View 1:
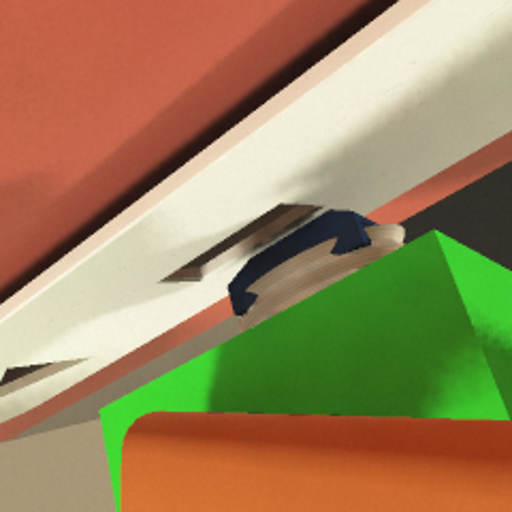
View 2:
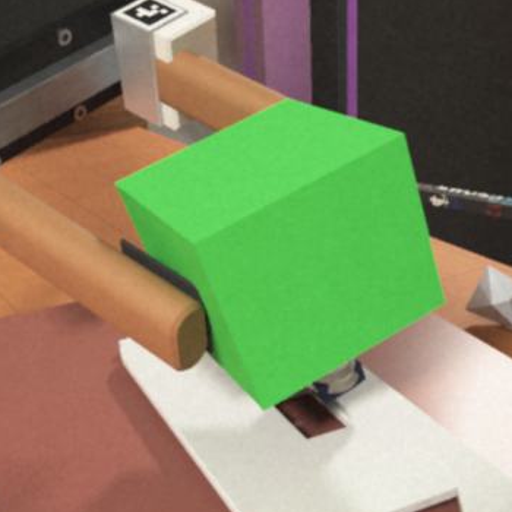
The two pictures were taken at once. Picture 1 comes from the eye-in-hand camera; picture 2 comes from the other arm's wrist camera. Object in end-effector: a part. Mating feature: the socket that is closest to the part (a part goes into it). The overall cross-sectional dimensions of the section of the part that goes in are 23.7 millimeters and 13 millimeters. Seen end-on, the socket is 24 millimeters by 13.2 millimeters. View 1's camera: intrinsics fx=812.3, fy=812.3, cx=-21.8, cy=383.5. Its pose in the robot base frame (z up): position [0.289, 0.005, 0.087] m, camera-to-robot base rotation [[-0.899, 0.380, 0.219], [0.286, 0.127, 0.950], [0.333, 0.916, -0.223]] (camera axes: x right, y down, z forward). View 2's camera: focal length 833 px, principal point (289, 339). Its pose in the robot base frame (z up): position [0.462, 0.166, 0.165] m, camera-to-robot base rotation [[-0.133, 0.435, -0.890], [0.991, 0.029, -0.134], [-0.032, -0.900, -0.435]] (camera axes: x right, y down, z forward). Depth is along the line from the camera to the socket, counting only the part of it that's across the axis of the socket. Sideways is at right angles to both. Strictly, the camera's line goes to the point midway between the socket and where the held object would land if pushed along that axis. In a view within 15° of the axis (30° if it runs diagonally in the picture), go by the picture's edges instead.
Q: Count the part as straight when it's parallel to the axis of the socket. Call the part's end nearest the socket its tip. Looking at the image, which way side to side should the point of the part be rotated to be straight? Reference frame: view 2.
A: Left
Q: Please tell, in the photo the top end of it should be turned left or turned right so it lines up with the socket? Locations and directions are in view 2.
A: right
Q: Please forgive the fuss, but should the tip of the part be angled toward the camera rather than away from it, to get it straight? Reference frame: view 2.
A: Yes
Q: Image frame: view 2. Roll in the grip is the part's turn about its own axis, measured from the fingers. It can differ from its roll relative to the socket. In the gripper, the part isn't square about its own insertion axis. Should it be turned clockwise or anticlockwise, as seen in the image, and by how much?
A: anticlockwise, 20°
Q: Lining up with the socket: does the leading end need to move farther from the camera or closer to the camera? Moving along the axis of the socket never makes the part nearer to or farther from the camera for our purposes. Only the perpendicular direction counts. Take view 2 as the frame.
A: closer
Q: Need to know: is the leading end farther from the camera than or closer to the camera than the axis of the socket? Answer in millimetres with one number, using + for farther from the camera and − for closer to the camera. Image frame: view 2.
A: 10
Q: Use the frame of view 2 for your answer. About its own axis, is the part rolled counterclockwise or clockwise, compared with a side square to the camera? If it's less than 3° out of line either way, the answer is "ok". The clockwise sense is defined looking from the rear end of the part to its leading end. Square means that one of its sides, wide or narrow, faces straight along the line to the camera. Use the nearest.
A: counterclockwise
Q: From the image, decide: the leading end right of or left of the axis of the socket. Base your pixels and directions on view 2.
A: right
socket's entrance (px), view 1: (238, 245)
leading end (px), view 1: (303, 241)
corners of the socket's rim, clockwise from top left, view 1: (160, 281), (279, 205), (321, 207), (204, 279)
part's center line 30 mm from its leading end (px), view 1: (355, 407)
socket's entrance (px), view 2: (308, 410)
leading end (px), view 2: (327, 383)
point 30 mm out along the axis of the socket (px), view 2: (305, 307)
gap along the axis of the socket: 3 mm
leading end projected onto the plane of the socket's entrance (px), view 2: (327, 392)
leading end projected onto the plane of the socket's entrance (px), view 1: (296, 228)
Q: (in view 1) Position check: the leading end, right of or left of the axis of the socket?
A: right
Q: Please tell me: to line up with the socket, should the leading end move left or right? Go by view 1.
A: left
